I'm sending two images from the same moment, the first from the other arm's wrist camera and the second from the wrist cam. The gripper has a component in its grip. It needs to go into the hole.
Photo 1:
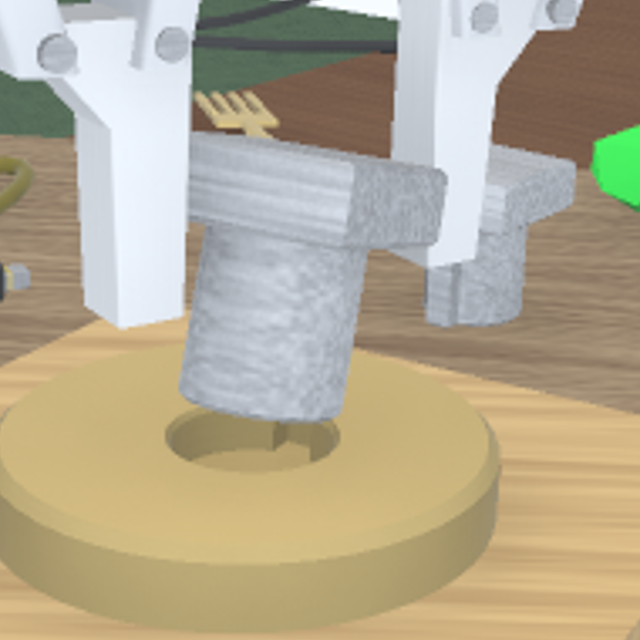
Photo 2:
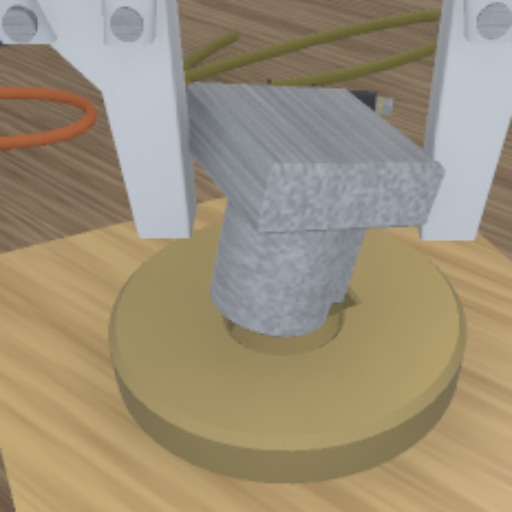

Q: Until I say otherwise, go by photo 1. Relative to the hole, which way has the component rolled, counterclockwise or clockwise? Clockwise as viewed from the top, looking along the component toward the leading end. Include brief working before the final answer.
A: Across its leading end, its midline runs from (193, 389) to (327, 420)
Matched to the hole, that would run from (195, 389) to (326, 421)
So it's rolled about 2° counterclockwise
So: counterclockwise
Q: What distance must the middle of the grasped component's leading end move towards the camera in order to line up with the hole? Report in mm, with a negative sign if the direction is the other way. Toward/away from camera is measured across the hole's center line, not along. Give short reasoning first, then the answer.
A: Photo 1: leading end at (259, 404), hole at (253, 434)
Photo 2: leading end at (268, 303), hole at (283, 313)
Let g be the gap along the axis, d the offset away from photo 1's camera, and s the offset to the right in photo 1
s ≈ 0.7 mm
In photo 1 it looks 4.0 mm out along the axis: 0.91 g + 0.41 d = 4.0
In photo 2 it looks -2.9 mm across the axis (right is positive): 0.57 d + 0.82 s = -2.9
Solving: g = 7.1 mm, d = -6.1 mm
So: -6.1
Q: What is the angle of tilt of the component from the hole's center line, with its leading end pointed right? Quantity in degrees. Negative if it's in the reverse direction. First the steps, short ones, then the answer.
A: Leading end at (259, 404)
30 mm back along its center line: (295, 186)
If it were straight, that would be at (268, 192)
The difference has a component of 27.4 px right
At about 7.46 px/mm, that's 27.4 / 7.46 = 3.7 mm
Its top leans asin(3.7 / 30) = 7° that way, so its leading end points left
So: -7
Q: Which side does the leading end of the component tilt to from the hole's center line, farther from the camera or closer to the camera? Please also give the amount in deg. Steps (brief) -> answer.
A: If it were straight, the component would be seen about 67° from end-on
It's seen about 80° from end-on
Its top leans 80 - 67 = 13° farther from the camera, so its leading end points closer to the camera
So: 13 degrees closer
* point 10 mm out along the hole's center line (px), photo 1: (255, 367)
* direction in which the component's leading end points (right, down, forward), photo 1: [-0.16, 0.99, -0.06]
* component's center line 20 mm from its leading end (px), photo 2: (292, 207)
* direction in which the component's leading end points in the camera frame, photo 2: [-0.20, 0.76, 0.62]
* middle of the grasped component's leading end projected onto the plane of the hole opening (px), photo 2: (269, 331)
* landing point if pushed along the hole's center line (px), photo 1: (257, 453)
